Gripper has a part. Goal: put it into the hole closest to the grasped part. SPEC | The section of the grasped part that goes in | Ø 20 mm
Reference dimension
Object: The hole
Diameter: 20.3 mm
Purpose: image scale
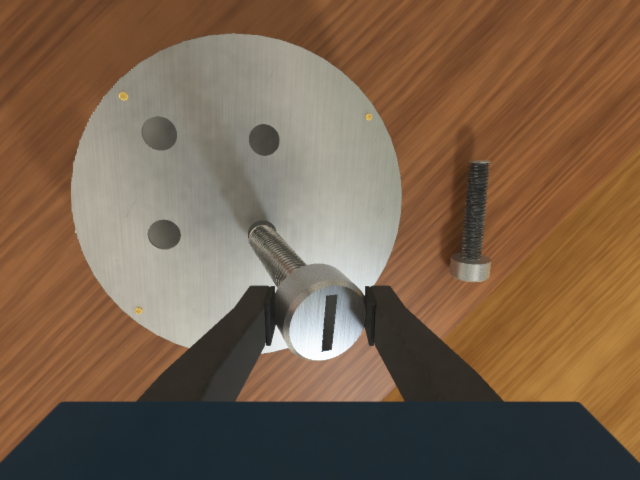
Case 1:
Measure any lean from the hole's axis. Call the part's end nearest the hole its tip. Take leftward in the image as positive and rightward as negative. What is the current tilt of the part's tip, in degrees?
6°
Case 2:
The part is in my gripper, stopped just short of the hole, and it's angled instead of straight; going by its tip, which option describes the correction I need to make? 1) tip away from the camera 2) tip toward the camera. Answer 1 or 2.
1
